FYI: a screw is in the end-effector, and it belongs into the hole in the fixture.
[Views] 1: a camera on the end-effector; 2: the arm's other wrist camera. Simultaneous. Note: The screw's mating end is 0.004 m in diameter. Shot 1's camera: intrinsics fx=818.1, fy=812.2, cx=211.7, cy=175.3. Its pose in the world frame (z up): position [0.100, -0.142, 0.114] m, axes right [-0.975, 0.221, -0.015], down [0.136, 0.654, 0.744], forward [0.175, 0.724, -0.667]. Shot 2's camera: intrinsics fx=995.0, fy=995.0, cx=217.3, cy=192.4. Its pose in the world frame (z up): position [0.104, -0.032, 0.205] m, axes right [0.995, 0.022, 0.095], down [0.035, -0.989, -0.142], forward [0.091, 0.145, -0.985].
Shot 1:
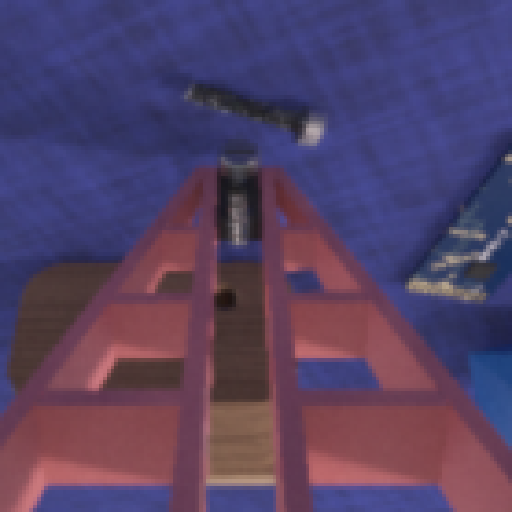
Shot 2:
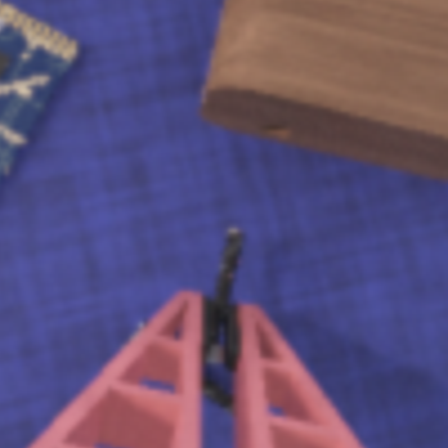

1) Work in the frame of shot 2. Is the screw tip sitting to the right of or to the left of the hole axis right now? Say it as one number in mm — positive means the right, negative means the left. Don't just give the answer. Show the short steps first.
Tip at (237, 230), hole at (274, 130)
Gap along the axis ≈ 21.4 mm
Pushed straight in, it lands at (259, 126)
Its miss has a component of 15.6 px to the left
Scale that way ≈ 5.0 px/mm
Offset = 15.6 / 5.0 = 3.1 mm
Answer: -3.1
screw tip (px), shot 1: (238, 238)
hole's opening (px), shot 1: (224, 296)
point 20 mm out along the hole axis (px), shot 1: (223, 243)
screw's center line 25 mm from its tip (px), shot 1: (238, 155)
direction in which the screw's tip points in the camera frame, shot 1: [0.02, 0.67, 0.74]
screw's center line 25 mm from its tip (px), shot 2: (208, 356)
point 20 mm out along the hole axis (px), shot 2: (254, 227)
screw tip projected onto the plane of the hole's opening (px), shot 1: (238, 296)
